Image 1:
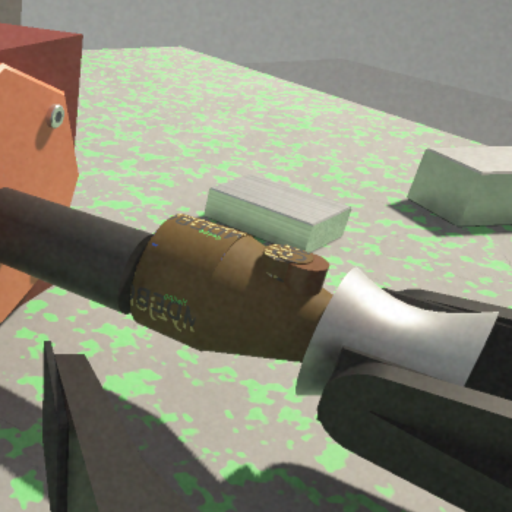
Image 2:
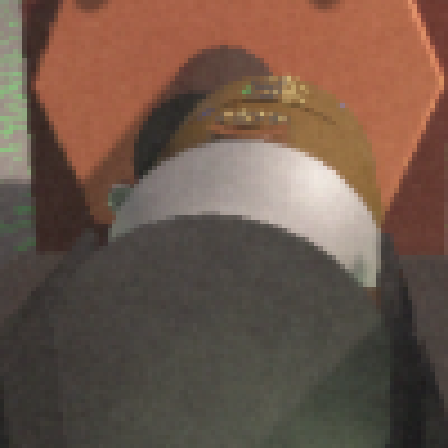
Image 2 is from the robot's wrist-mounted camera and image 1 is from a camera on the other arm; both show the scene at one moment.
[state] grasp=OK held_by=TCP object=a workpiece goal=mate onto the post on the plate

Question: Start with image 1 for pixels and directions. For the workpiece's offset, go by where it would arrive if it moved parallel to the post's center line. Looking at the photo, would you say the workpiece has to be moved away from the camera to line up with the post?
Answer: No
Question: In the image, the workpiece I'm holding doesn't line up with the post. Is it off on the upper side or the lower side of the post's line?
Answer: upper
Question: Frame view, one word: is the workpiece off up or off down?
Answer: up
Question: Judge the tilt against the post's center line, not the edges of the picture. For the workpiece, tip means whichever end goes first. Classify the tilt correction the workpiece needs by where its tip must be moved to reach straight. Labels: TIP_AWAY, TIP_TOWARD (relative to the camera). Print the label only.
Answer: TIP_TOWARD
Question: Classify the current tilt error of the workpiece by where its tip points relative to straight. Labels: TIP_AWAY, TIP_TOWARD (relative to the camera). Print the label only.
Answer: TIP_AWAY
